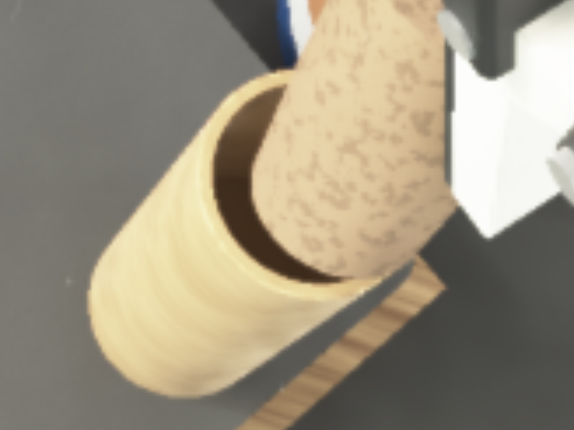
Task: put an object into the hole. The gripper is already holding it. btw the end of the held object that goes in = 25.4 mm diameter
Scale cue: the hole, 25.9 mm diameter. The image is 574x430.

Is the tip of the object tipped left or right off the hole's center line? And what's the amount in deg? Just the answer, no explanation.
Left, 4.1°
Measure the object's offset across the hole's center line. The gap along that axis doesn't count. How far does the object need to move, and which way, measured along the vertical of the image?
3.2 mm toward the top
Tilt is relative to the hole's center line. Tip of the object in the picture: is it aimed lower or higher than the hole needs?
lower
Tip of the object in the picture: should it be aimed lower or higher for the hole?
higher
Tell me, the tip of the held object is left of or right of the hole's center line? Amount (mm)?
Right, 2.0 mm
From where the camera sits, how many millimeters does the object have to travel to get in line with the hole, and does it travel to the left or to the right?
2.0 mm, to the left
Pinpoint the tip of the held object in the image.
(339, 200)
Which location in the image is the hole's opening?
(314, 182)
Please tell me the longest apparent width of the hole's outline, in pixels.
210 px
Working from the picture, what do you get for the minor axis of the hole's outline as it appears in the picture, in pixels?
192 px
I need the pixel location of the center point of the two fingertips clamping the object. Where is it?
(440, 44)
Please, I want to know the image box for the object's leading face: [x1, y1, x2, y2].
[251, 125, 424, 278]
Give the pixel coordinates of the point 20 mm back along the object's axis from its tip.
(402, 101)
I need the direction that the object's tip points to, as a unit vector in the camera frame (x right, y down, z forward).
[-0.39, 0.56, 0.73]
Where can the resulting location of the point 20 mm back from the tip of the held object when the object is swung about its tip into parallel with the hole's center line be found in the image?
(393, 153)
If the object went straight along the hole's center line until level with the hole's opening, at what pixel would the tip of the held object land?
(329, 208)
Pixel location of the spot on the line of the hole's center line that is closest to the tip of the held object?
(323, 173)
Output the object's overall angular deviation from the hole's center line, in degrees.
20.0°
